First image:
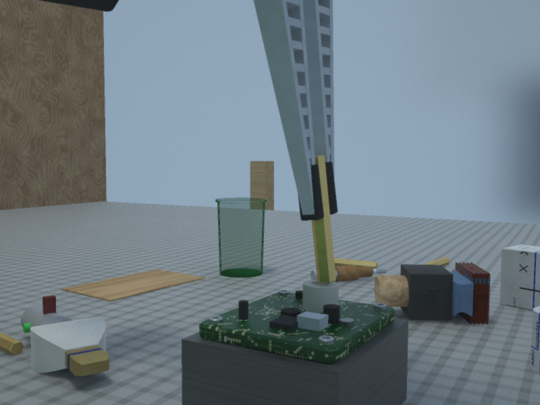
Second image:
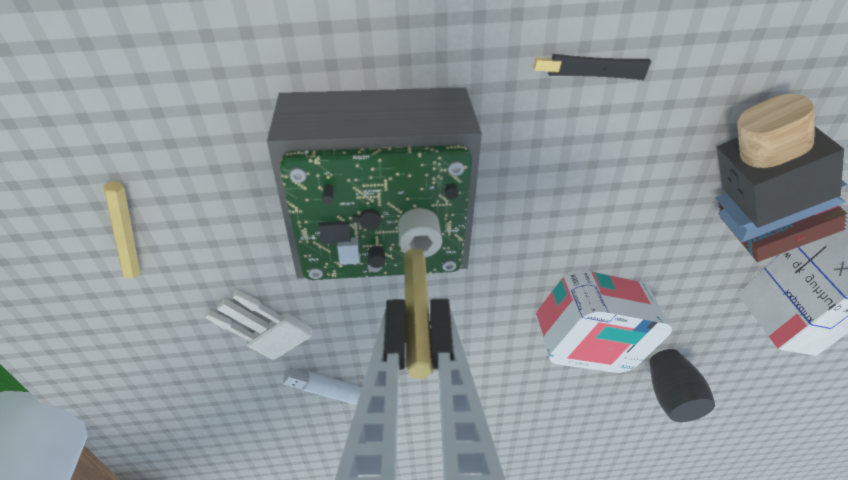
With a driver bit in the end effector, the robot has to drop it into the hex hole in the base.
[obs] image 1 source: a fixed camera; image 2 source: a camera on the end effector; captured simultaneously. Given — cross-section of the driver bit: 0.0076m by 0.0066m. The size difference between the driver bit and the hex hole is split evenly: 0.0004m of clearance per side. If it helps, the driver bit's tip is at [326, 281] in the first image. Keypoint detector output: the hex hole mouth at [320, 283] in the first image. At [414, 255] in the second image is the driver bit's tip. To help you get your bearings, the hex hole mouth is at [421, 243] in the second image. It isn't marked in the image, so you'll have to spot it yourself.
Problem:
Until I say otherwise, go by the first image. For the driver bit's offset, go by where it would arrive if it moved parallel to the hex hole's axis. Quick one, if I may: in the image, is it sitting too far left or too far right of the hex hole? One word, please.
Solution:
right
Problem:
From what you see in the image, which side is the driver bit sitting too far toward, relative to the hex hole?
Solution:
The right
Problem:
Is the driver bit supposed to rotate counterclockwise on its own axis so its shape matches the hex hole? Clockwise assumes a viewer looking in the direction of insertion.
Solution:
yes
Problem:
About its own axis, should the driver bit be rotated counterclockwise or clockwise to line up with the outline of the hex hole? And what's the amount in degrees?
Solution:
17° counterclockwise
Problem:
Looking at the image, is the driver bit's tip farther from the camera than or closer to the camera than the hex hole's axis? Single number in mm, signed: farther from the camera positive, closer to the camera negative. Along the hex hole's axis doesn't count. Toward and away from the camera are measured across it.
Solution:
-3.8
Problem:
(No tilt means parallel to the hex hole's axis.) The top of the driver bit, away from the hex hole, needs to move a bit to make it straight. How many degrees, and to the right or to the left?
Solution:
6° to the right
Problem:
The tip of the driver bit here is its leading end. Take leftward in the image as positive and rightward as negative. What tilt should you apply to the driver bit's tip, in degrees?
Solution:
6°
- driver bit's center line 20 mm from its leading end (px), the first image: [322, 231]
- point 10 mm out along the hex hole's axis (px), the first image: [321, 258]
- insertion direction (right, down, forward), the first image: [0.00, 1.00, 0.08]
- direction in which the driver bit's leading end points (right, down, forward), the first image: [0.10, 0.99, 0.07]
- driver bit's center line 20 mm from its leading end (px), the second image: [416, 295]
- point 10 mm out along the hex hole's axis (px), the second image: [423, 264]
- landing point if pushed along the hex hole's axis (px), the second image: [414, 252]
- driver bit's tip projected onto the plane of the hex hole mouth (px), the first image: [326, 285]
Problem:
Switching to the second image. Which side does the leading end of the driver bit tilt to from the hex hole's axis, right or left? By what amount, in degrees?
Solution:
2° right
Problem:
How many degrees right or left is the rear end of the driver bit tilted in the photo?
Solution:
2° left.
